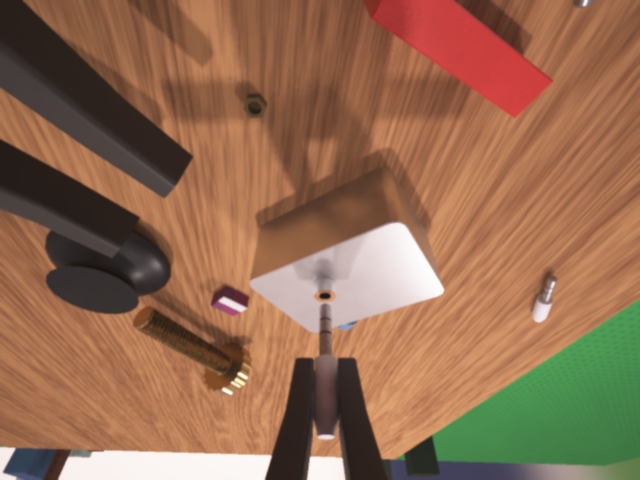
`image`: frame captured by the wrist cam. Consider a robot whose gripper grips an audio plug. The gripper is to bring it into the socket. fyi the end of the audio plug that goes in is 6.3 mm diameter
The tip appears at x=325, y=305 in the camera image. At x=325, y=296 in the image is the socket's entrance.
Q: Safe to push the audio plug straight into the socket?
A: Yes. It's lined up and straight, so guide it straight in.

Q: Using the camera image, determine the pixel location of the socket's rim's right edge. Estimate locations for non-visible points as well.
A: x=331, y=296

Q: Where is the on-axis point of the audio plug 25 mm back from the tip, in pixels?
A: x=325, y=349

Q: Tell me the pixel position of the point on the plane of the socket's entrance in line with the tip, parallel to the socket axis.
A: x=325, y=296

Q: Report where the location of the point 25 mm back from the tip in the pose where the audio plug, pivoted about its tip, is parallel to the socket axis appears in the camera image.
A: x=325, y=349
